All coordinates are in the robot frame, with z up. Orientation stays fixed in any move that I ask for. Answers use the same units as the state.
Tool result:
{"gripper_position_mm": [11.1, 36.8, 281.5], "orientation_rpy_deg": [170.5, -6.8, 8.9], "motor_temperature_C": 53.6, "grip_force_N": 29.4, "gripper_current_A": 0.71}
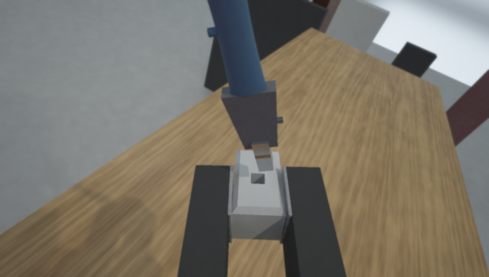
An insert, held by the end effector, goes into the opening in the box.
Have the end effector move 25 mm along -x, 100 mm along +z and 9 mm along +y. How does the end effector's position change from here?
[-25.0, 9.0, 100.0]
